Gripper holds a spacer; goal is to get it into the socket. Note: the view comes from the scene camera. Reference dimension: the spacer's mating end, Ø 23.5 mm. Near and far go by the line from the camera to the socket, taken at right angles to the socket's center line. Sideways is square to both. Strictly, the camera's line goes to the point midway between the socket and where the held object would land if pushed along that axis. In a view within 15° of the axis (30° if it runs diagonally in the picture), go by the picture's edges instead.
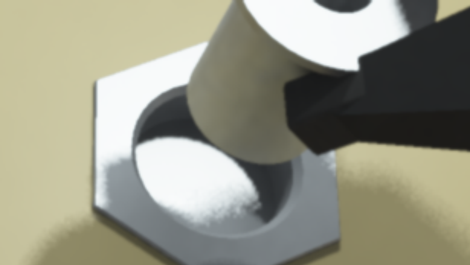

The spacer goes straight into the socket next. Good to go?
Yes. It's lined up and straight, so guide it straight in.
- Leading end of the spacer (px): (254, 102)
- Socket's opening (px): (217, 158)
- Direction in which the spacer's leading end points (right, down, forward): [-0.17, 0.39, 0.91]
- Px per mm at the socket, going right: 5.7
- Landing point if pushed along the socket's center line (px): (217, 158)
